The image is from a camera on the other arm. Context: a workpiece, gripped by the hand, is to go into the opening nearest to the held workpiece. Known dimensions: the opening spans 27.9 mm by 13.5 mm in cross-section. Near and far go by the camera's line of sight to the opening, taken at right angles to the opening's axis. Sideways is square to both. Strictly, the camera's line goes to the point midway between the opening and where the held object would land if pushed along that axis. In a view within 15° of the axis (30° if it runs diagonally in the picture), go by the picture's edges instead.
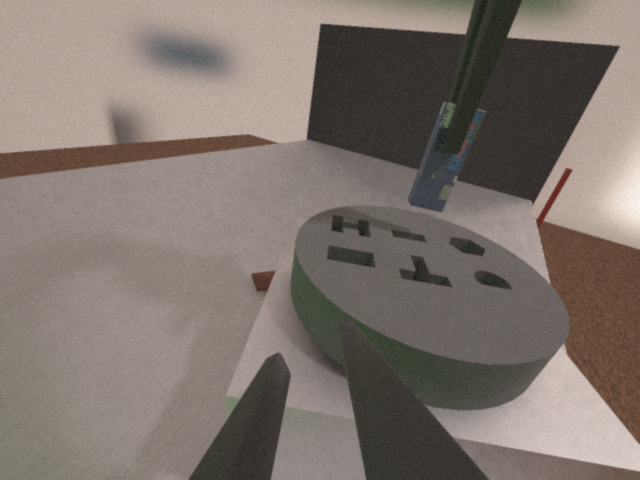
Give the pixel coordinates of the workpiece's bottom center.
(424, 206)

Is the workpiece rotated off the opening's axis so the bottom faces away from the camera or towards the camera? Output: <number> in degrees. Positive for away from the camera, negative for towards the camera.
-1.3

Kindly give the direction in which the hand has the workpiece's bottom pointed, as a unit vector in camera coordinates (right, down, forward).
[-0.20, 0.86, 0.47]

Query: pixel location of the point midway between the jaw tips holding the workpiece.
(446, 150)

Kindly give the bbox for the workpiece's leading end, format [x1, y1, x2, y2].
[408, 200, 440, 212]

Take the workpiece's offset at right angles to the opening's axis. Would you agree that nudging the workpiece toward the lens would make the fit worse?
No

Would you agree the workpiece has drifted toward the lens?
No

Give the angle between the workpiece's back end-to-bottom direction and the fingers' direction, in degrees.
4.3°

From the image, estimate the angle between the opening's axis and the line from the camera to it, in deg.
66.2°

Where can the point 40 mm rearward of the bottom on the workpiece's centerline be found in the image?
(444, 156)

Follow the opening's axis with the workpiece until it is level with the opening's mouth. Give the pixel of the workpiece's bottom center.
(414, 234)

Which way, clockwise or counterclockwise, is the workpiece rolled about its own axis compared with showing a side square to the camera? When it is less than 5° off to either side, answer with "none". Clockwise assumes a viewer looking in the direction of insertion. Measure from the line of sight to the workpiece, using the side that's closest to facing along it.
counterclockwise
